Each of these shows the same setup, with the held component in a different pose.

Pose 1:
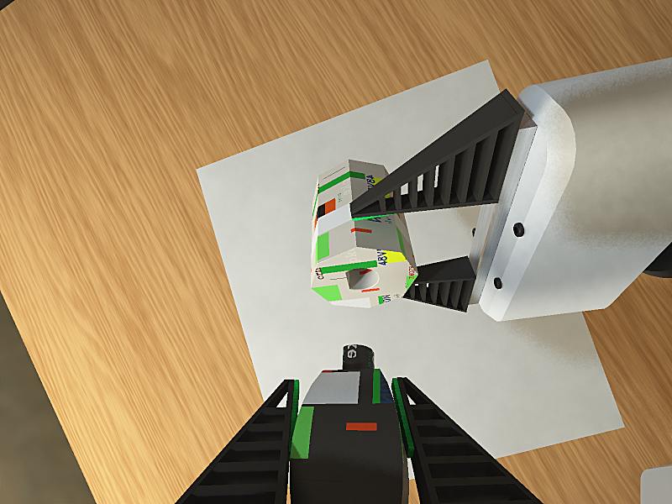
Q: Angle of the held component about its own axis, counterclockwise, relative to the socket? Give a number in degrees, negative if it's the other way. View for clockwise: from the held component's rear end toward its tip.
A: +2.4

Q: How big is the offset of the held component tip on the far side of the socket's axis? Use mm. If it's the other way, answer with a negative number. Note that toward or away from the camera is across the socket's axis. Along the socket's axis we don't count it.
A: +9

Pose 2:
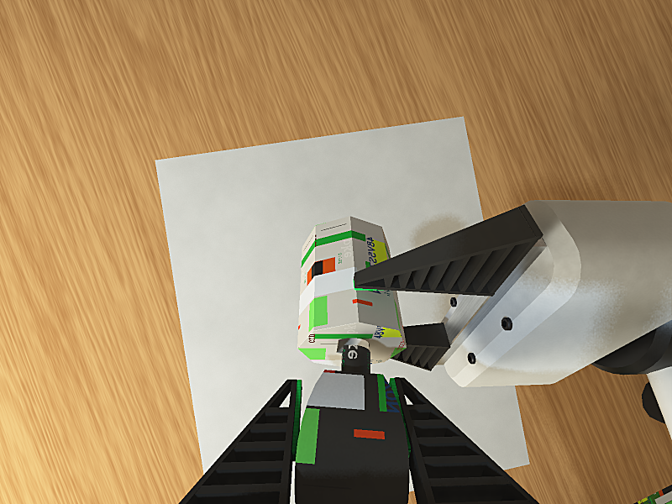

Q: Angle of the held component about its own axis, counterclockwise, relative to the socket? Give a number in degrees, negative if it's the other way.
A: +1.3

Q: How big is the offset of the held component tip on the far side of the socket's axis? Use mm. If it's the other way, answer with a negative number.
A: -7

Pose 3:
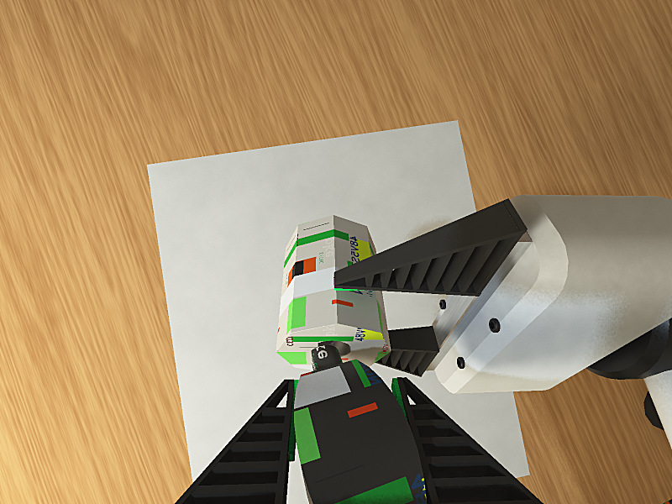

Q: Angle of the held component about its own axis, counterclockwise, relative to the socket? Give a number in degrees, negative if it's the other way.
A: +1.1

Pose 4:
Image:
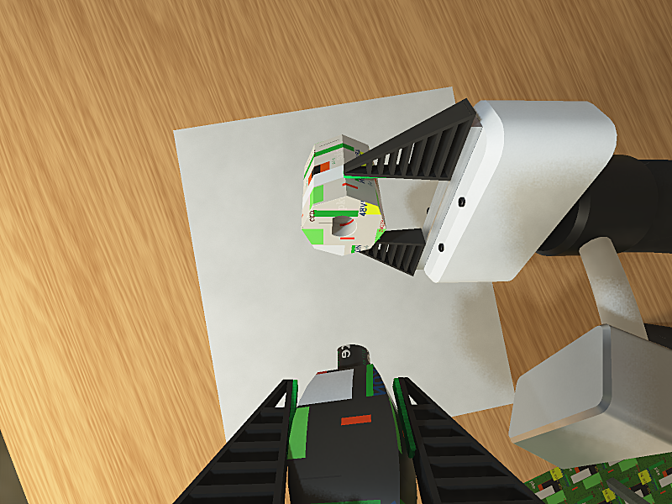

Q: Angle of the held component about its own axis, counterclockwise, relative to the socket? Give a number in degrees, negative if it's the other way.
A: +19.9

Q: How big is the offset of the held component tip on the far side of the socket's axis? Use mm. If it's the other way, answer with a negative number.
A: -2

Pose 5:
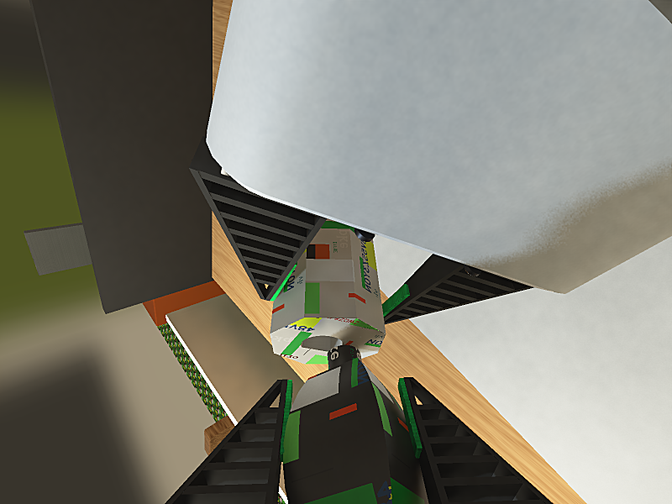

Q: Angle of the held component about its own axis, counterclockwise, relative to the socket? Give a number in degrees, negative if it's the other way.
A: -35.0

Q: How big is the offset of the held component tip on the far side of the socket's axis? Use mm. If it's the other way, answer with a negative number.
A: +4

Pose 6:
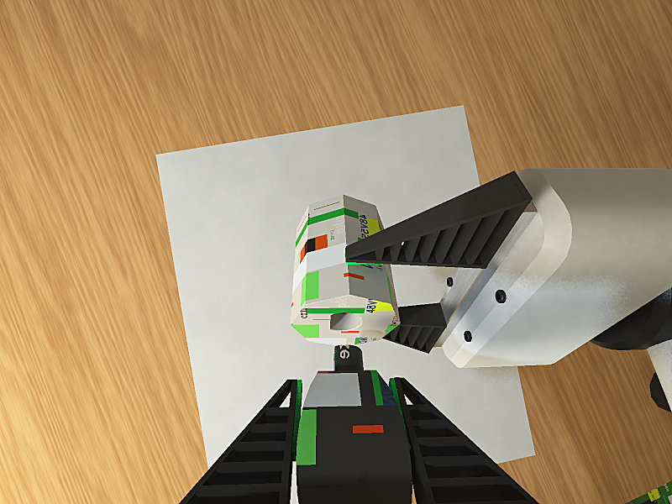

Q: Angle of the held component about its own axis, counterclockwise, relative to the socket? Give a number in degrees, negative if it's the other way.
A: 0.0

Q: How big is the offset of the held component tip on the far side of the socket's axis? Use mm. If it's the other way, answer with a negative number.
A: 0

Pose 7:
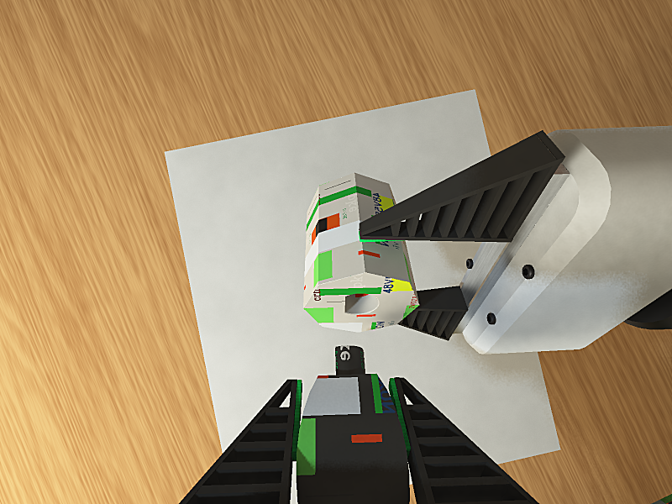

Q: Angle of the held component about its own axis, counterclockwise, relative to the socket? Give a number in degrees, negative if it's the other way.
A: +0.8

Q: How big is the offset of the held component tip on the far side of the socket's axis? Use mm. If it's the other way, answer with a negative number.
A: +8

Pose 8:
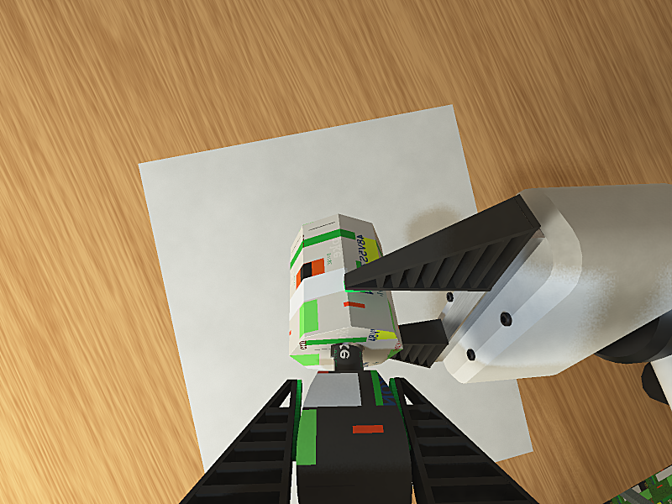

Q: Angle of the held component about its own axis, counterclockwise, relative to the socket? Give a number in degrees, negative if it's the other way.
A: 0.0

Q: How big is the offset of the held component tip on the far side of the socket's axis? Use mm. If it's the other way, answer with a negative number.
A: -2
